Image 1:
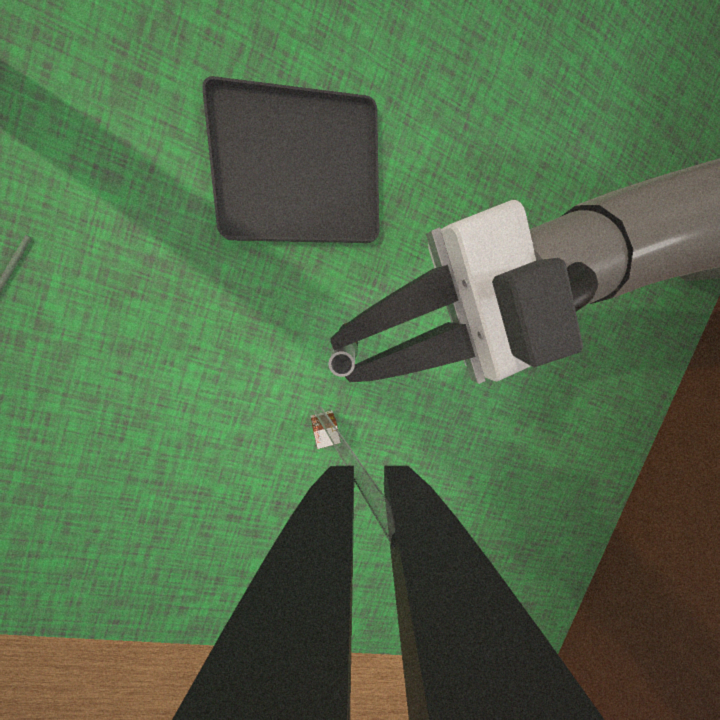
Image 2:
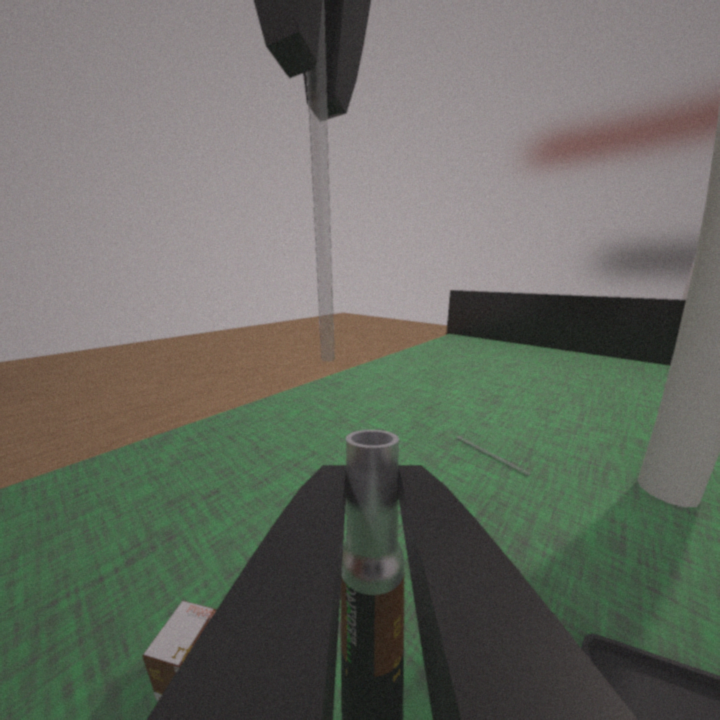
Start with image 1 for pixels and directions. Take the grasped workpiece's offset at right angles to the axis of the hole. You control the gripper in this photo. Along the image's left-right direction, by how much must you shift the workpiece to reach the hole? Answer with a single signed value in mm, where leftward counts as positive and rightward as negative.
-5.4 mm
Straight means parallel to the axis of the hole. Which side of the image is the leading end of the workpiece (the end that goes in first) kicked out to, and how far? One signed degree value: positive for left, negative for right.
15°
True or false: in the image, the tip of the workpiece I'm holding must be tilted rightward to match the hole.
True
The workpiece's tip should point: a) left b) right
b
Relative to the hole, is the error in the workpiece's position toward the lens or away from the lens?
Away from the lens
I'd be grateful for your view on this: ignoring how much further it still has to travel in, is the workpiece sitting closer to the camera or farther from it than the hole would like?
farther
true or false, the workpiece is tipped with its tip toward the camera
false
